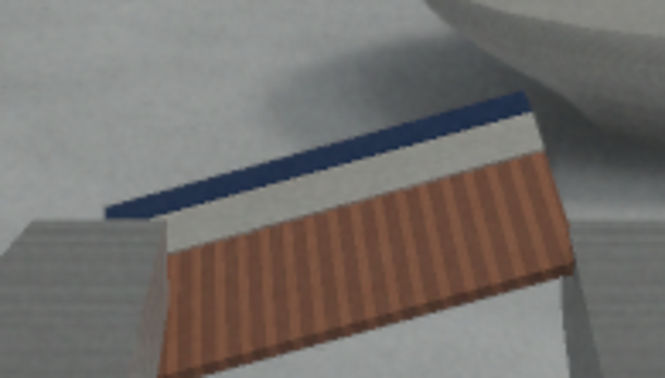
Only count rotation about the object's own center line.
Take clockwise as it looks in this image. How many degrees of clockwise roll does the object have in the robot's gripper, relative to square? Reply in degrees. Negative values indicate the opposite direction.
-15
